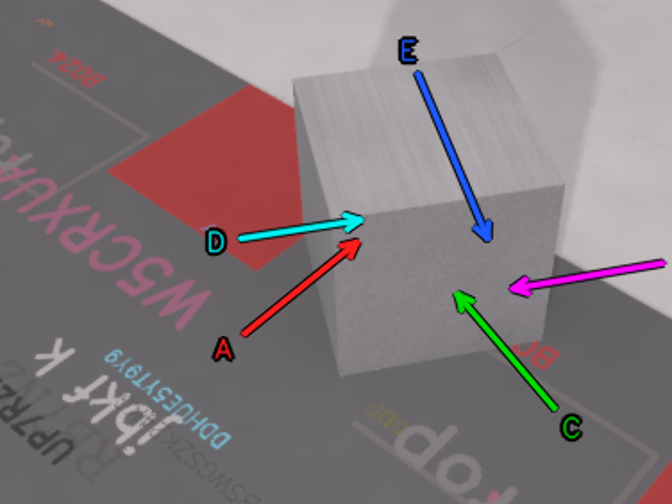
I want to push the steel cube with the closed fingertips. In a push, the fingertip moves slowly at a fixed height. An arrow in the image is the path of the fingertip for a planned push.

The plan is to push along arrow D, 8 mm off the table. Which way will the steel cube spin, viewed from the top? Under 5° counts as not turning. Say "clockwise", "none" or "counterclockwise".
clockwise
